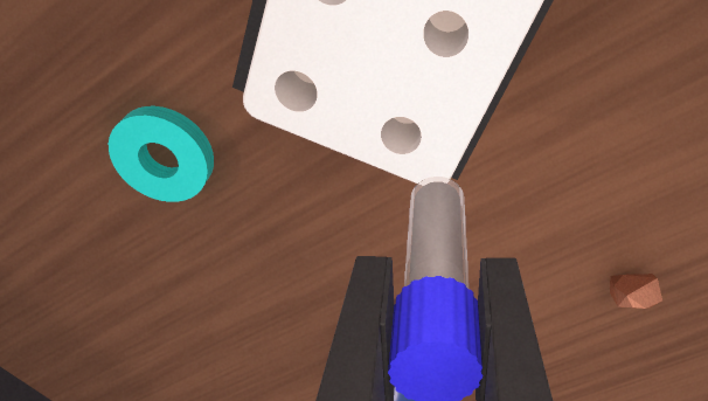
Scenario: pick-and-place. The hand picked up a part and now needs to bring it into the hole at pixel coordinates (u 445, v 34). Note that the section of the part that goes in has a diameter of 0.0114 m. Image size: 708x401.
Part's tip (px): (437, 197)
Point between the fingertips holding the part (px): (435, 311)
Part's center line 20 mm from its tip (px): (436, 254)
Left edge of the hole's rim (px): (423, 32)
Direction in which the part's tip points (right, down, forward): [0.01, -0.64, 0.77]
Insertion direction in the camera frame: [0.04, -0.64, 0.77]
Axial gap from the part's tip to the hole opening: 63 mm
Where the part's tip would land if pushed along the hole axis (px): (446, 82)

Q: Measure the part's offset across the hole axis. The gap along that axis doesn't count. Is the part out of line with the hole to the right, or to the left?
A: right

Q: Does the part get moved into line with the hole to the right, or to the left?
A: left

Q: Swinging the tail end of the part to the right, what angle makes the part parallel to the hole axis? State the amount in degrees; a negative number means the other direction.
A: -2

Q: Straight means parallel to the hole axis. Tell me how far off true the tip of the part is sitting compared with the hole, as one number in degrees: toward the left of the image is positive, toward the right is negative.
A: 2°

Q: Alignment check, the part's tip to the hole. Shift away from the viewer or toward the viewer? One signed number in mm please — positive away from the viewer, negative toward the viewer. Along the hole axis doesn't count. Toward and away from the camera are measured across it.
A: -14

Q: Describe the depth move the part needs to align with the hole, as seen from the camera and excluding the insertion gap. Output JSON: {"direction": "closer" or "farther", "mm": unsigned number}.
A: {"direction": "closer", "mm": 14}
